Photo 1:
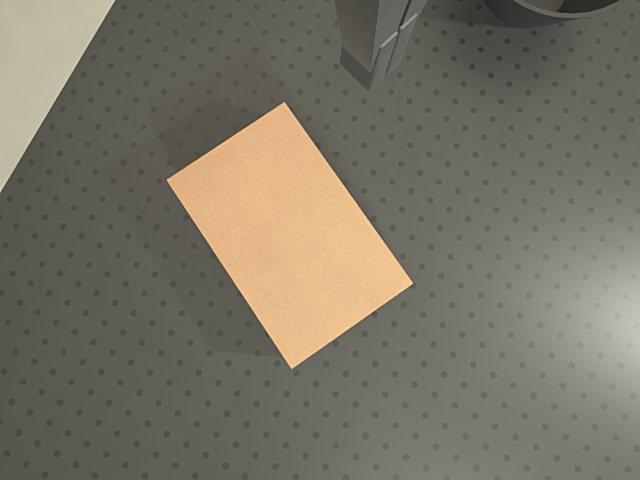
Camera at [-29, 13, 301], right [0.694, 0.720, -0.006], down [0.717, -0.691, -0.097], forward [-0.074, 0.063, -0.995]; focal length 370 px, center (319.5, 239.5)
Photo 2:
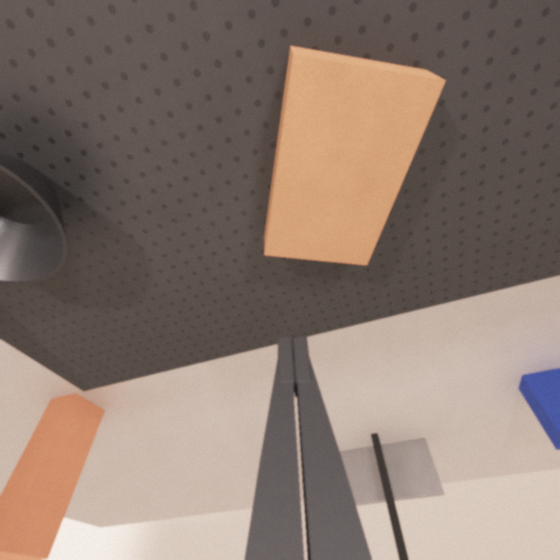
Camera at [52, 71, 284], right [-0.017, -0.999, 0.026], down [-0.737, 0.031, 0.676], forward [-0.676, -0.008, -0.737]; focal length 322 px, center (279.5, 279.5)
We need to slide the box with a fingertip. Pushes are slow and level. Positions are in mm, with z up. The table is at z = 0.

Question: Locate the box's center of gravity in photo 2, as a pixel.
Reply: [335, 174]
